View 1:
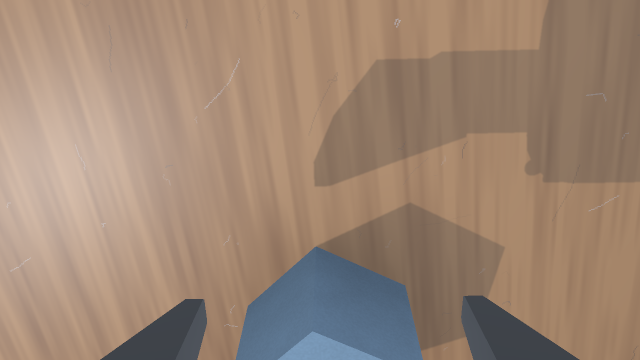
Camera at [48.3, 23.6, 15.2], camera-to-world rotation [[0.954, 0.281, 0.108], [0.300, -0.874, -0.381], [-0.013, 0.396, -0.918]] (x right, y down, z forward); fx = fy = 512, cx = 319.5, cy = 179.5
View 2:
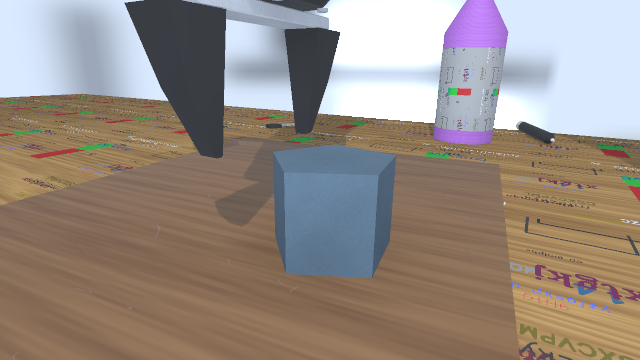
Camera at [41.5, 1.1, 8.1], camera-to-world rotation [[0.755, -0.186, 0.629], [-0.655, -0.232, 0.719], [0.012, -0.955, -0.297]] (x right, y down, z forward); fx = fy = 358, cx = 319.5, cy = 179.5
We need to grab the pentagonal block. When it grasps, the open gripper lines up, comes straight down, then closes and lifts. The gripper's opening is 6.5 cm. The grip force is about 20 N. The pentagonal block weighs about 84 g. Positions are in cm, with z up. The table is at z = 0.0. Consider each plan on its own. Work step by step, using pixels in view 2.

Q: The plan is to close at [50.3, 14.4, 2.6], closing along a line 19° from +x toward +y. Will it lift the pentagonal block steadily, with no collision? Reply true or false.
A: Open fingertips: [224, 215] and [311, 175]
Their height above the table: 2.6 cm
Way in: clear.
The fingers overlap it by 1.8 cm from their tips.
They meet a corner or a slope.
That's too steep for friction to hold.
Answer: false

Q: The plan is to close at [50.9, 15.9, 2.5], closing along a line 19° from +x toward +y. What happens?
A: Open fingertips: [219, 203] and [301, 169]
Their height above the table: 2.5 cm
Way in: clear.
Between the pads: nothing. They close 0.5 cm to the side of it.
Answer: The fingers miss it, and close on air.

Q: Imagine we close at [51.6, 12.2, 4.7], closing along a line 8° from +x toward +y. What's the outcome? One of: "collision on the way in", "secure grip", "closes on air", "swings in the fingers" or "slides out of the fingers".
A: Open fingertips: [269, 165] and [369, 141]
Their height above the table: 4.7 cm
Way in: clear.
Between the pads: nothing. They close 0.4 cm short of it.
Answer: closes on air

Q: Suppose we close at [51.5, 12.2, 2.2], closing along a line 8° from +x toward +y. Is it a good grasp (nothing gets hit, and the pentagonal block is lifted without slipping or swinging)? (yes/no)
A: Open fingertips: [269, 230] and [365, 190]
Their height above the table: 2.2 cm
Way in: clear.
The fingers overlap it by 2.2 cm from their tips.
Width at the pads: 5.3 cm
Once gripped, the pads press on it head-on.
Weight: about 84 g
Center of mass: [332, 204], 0.5 cm horizontally from the middle of where it's gripped
The pads can hold that.
Answer: yes

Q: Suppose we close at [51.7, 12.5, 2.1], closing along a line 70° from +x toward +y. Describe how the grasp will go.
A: Open fingertips: [300, 184] and [355, 234]
Their height above the table: 2.1 cm
Way in: clear.
The fingers overlap it by 2.2 cm from their tips.
Width at the pads: 5.2 cm
Once gripped, the pads press on it about 20° from head-on.
Weight: about 84 g
Center of mass: [332, 204], 0.4 cm horizontally from the middle of where it's gripped
The pads can hold that.
Answer: It's held firmly, and lifts cleanly.

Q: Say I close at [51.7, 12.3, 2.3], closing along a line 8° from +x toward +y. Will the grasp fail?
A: Open fingertips: [272, 227] and [367, 187]
Their height above the table: 2.3 cm
Way in: clear.
The fingers overlap it by 2.1 cm from their tips.
Width at the pads: 5.3 cm
Once gripped, the pads press on it head-on.
Weight: about 84 g
Center of mass: [332, 204], 0.5 cm horizontally from the middle of where it's gripped
The pads can hold that.
Answer: No

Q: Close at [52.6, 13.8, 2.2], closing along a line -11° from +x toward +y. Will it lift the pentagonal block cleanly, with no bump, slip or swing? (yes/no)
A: Open fingertips: [257, 204] and [372, 184]
Their height above the table: 2.2 cm
Way in: clear.
The fingers overlap it by 2.2 cm from their tips.
Width at the pads: 4.3 cm
Once gripped, the pads press on it about 20° from head-on.
Weight: about 84 g
Center of mass: [332, 204], 1.6 cm horizontally from the middle of where it's gripped
The pads can hold that.
Answer: yes

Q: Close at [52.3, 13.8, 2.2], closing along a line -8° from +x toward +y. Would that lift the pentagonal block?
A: Open fingertips: [251, 207] and [364, 184]
Their height above the table: 2.2 cm
Way in: clear.
The fingers overlap it by 2.2 cm from their tips.
Width at the pads: 4.4 cm
Once gripped, the pads press on it about 20° from head-on.
Weight: about 84 g
Center of mass: [332, 204], 1.6 cm horizontally from the middle of where it's gripped
The pads can hold that.
Answer: Yes
